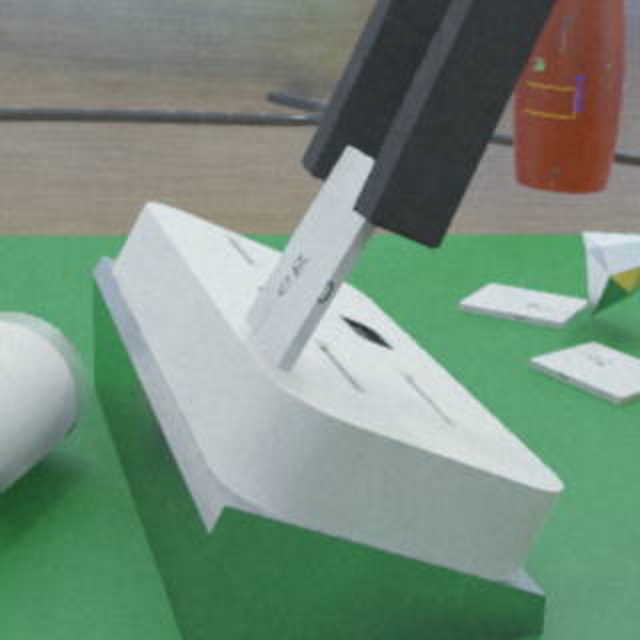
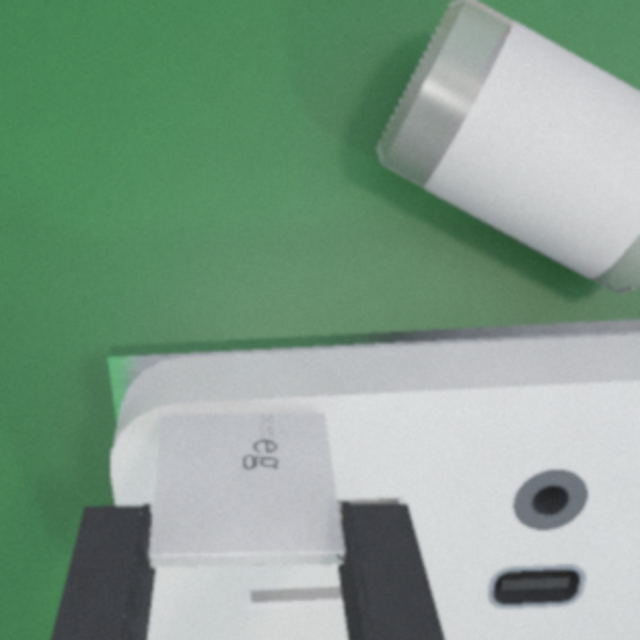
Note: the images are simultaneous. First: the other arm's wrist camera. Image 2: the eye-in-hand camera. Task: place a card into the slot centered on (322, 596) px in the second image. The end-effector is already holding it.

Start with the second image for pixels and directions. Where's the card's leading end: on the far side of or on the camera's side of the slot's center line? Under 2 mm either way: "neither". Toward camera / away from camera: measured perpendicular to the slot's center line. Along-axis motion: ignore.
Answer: Camera's side

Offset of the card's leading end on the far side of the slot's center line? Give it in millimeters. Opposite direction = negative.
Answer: -36.3

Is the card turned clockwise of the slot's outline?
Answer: Yes.

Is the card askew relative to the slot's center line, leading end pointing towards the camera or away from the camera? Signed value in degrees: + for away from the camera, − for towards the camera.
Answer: -4

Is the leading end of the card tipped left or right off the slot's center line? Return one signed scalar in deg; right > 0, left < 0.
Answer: 0

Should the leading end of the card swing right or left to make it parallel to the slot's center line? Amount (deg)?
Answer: 0°

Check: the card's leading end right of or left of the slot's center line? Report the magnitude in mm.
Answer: Left, 10.4 mm

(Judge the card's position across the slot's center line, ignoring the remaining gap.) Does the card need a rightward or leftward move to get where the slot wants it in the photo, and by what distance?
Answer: Rightward, 10.4 mm
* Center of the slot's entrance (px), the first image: [431, 399]
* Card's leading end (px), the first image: [264, 345]
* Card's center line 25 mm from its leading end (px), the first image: [351, 201]
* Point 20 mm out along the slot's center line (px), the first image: [484, 297]
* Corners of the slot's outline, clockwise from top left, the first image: [400, 371], [413, 376], [464, 428], [450, 423]
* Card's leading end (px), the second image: [243, 418]
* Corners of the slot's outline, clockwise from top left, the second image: [250, 593], [395, 586], [394, 599], [250, 605]
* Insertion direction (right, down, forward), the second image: [-0.01, -0.59, 0.81]
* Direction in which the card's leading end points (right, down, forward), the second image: [-0.01, -0.64, 0.77]
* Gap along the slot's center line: 1.4 mm
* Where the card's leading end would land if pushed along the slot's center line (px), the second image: [243, 414]
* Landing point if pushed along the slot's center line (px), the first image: [260, 353]

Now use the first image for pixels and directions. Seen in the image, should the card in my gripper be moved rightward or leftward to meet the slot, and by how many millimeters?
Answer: Rightward, 27.5 mm

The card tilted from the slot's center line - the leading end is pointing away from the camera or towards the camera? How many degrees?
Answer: Towards, 2°

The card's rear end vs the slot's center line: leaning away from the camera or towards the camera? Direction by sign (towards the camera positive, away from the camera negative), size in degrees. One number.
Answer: -2
